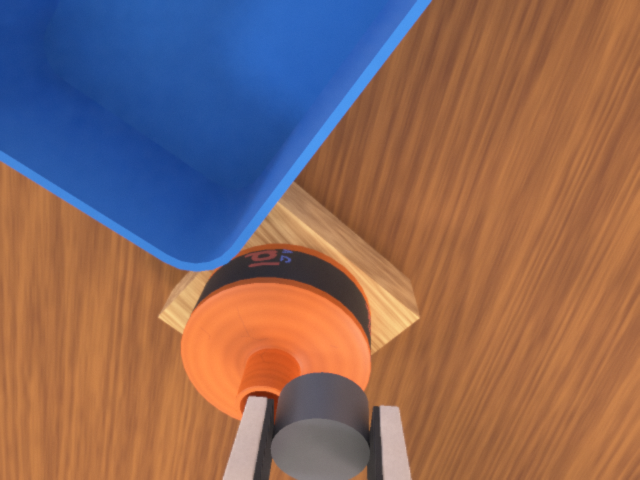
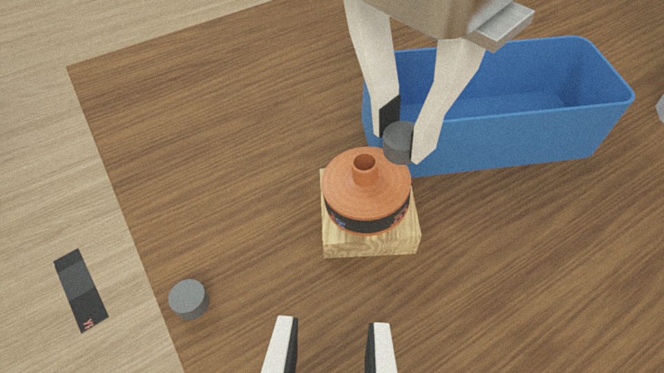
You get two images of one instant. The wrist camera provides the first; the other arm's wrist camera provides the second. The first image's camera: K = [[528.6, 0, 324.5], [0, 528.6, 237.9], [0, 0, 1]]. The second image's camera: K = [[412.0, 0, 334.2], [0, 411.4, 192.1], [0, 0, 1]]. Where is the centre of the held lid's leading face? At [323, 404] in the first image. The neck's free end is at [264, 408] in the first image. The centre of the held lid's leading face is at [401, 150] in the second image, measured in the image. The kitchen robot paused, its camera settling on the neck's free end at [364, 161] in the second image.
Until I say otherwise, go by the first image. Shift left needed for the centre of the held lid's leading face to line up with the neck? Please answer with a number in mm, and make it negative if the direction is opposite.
16.0

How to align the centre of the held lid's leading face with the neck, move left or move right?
left

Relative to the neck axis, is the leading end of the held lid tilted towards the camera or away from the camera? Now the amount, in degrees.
1.1 degrees towards

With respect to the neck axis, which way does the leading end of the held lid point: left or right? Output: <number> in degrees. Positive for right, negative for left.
-2.0

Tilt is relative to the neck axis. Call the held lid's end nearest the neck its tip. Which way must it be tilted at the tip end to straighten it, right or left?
right

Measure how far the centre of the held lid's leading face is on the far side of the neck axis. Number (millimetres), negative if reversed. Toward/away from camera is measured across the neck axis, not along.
-18.1
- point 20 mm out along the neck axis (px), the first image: [250, 466]
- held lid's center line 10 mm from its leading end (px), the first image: [321, 436]
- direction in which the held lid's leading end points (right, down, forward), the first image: [0.05, -0.51, 0.86]
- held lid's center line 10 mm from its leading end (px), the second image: [402, 140]
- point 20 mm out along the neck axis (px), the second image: [363, 141]
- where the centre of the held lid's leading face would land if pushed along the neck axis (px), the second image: [401, 162]
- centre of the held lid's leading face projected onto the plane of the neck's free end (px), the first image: [326, 373]
